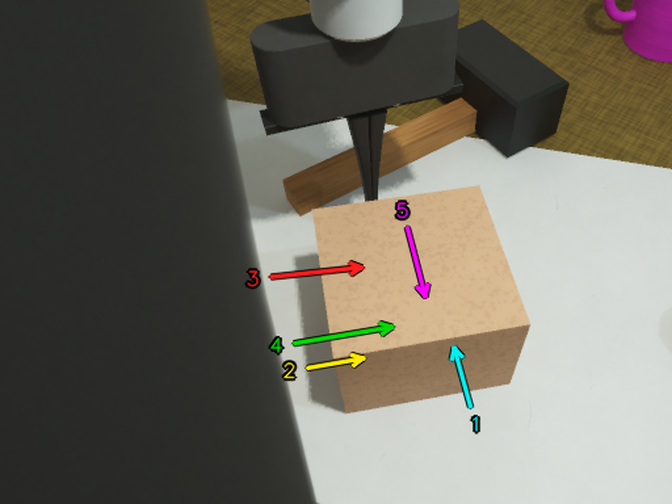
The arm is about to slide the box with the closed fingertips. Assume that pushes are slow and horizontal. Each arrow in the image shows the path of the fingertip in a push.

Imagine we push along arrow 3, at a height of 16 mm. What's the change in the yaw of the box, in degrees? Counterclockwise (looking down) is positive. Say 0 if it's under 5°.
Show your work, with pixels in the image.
The push goes from [271, 276] to [361, 267].
In the image, it goes mostly right.
The center of mass is at [413, 298]. Projected to the push's height, it's at [412, 316].
The push's line passes above the center of mass.
Pushing right, above the center of mass, turns it clockwise.
Answer: -16
